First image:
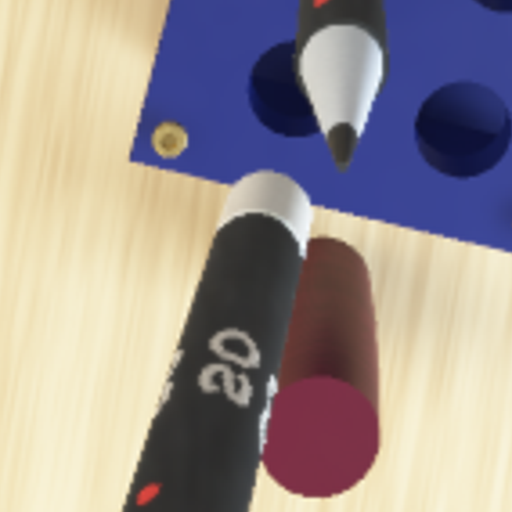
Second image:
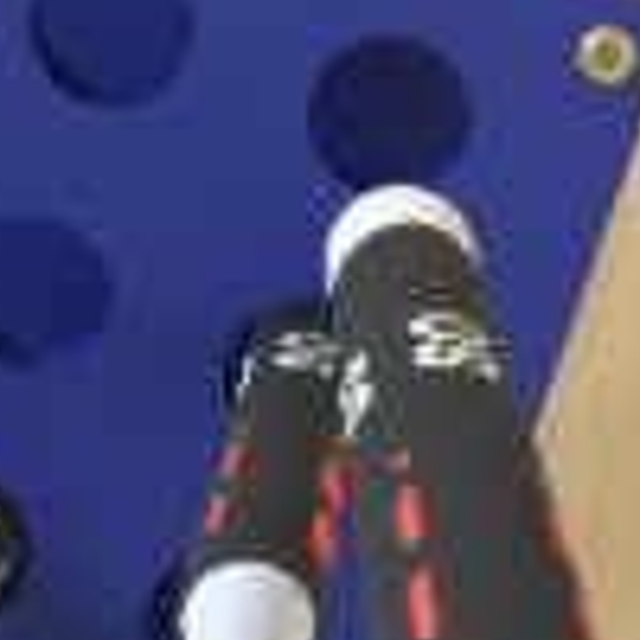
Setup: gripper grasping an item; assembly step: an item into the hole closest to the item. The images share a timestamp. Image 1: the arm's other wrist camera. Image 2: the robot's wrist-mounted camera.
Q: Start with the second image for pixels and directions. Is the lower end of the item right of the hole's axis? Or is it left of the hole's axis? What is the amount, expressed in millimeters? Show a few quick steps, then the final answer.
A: Leading end at (399, 253), hole at (389, 116)
Gap along the axis ≈ 39.9 mm
Pushed straight in, it lands at (414, 133)
Its miss has a component of 24.6 px right
Scale that way ≈ 10.66 px/mm
Offset = 24.6 / 10.66 = 2.3 mm
Answer: Right, 2.3 mm
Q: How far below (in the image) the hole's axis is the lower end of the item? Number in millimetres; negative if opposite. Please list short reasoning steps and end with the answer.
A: Leading end at (399, 253), hole at (389, 116)
Gap along the axis ≈ 39.9 mm
Pushed straight in, it lands at (414, 133)
Its miss has a component of 16.9 px down in the image
Scale that way ≈ 10.37 px/mm
Offset = 16.9 / 10.37 = 1.6 mm
Answer: 1.6
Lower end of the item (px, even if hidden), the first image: (268, 210)
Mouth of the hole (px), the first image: (297, 88)
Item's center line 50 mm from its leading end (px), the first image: (190, 496)
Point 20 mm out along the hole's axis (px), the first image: (292, 148)
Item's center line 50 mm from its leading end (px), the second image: (450, 492)
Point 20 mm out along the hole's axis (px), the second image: (380, 169)
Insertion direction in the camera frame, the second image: [0.01, -0.21, 0.98]
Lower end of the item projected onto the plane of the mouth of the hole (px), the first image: (281, 79)
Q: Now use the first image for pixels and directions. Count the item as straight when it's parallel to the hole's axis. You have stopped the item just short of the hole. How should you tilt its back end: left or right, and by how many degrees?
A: Right, 5°
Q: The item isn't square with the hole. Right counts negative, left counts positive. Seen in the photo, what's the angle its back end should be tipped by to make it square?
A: -5°
